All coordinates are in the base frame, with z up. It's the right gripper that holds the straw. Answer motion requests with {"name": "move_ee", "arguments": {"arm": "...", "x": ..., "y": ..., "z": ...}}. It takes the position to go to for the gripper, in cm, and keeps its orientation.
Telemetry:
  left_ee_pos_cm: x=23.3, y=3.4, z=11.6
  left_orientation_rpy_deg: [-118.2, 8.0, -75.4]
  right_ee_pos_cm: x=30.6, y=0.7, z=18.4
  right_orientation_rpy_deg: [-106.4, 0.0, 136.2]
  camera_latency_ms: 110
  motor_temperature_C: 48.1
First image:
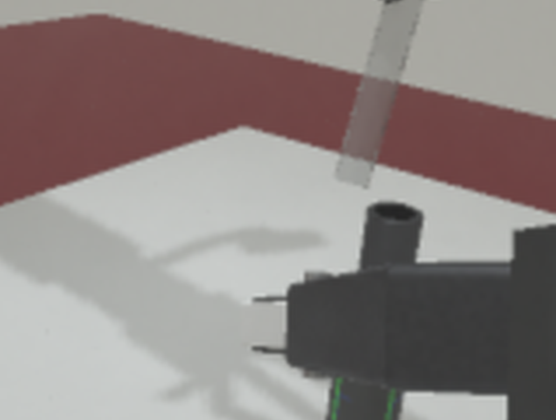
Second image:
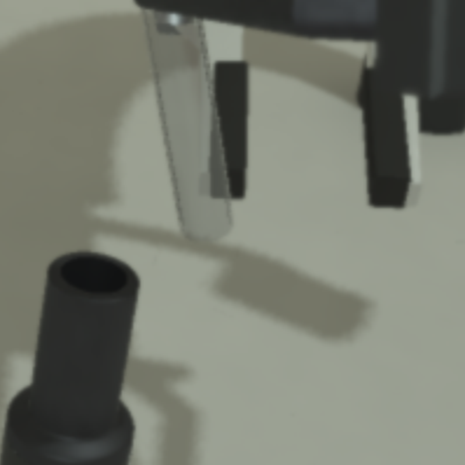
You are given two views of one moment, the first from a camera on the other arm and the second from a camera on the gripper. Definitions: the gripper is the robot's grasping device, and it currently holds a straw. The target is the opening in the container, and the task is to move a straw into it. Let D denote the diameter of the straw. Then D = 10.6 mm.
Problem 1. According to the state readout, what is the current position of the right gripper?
x=30.6, y=0.7, z=18.4
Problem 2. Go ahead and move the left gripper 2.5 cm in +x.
{"name": "move_ee", "arguments": {"arm": "left", "x": 25.8, "y": 3.4, "z": 11.6}}
